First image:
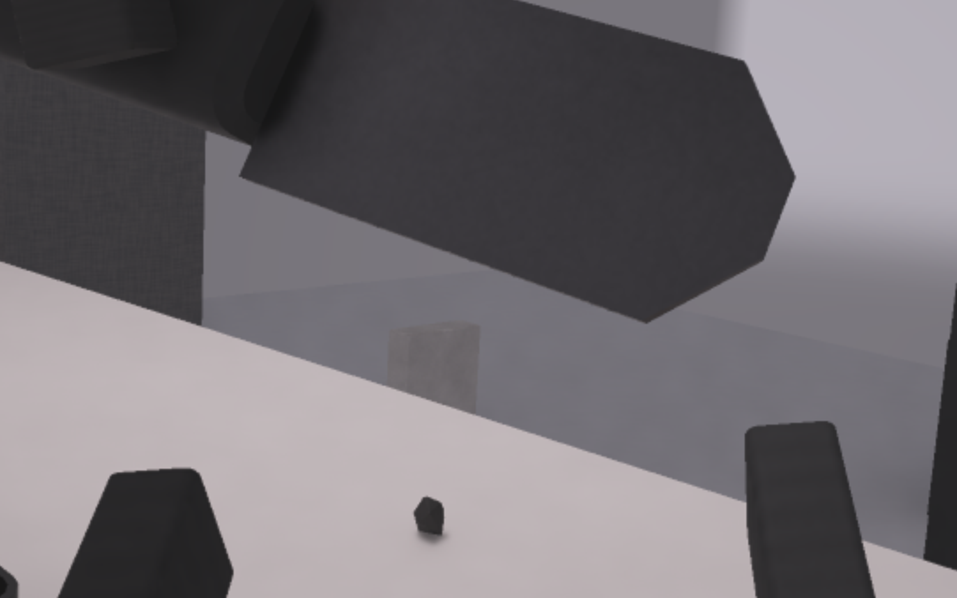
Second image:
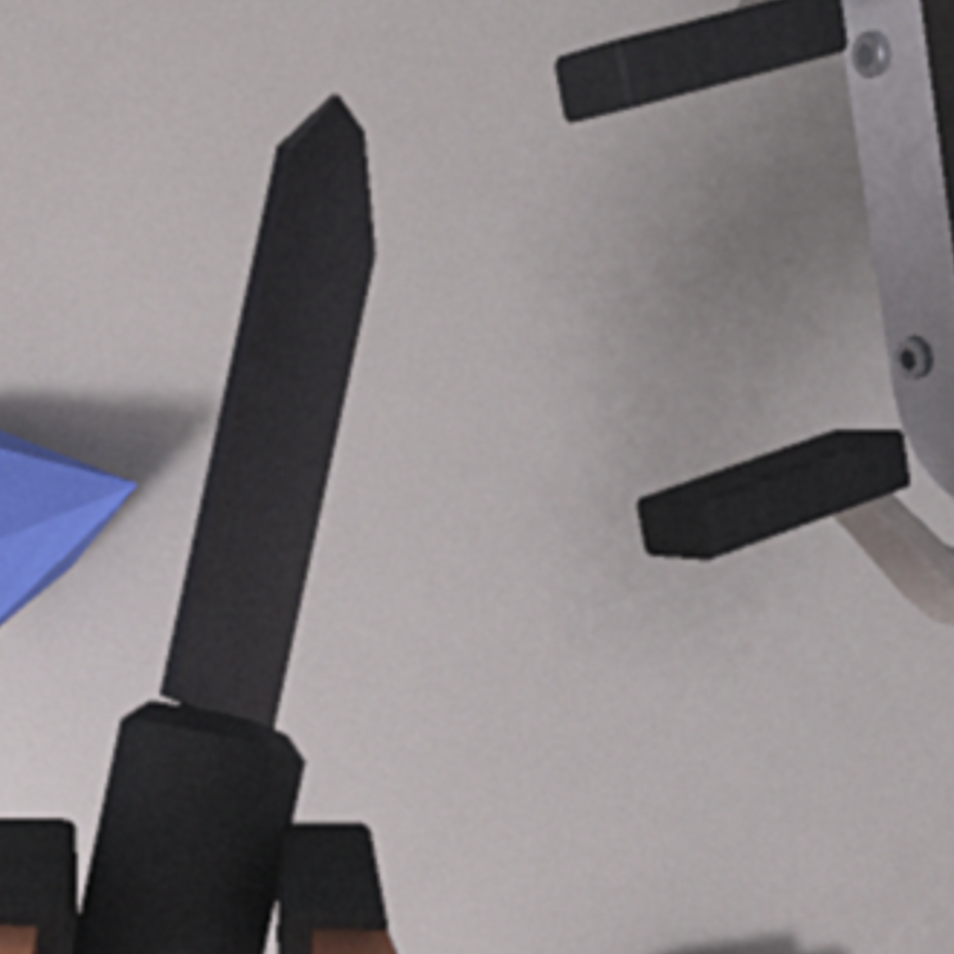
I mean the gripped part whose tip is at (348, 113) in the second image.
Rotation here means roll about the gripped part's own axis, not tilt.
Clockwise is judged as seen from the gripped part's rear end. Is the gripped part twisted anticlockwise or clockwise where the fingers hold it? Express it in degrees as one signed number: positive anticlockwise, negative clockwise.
+22
